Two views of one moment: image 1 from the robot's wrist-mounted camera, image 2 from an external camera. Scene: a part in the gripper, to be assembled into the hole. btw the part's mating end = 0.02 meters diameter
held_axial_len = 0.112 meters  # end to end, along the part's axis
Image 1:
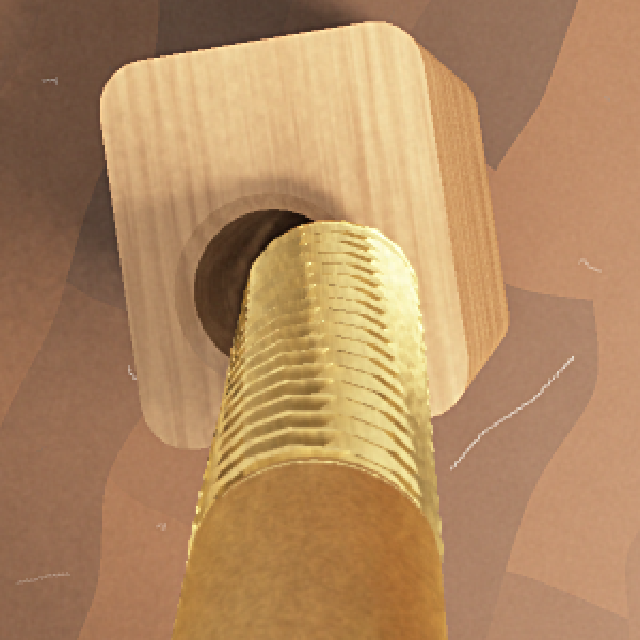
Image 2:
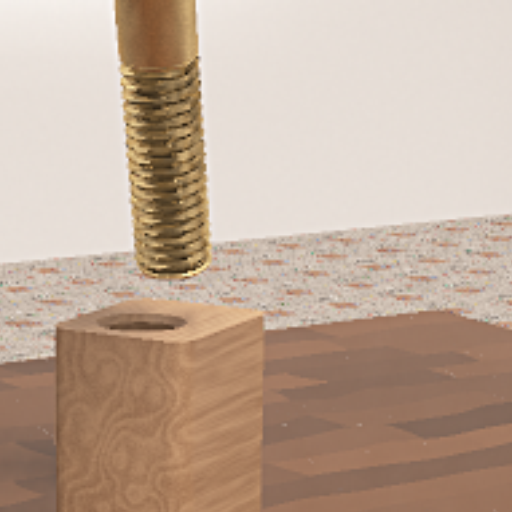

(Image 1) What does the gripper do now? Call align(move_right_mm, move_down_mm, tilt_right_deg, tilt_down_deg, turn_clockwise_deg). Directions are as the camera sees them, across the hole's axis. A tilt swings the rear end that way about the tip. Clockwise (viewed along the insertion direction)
align(-10.7, 0.1, -8, -18, 0)
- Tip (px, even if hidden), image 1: (332, 300)
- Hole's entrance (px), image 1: (269, 291)
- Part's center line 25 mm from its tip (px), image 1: (326, 395)
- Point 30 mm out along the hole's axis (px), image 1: (208, 307)
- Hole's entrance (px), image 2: (141, 322)
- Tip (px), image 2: (174, 263)
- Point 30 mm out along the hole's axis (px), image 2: (141, 206)
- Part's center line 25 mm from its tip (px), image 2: (167, 174)
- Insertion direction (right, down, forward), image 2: [-0.01, 0.94, 0.33]
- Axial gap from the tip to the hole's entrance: 0.017 m
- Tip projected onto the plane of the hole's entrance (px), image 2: (173, 327)
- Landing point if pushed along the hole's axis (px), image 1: (355, 291)
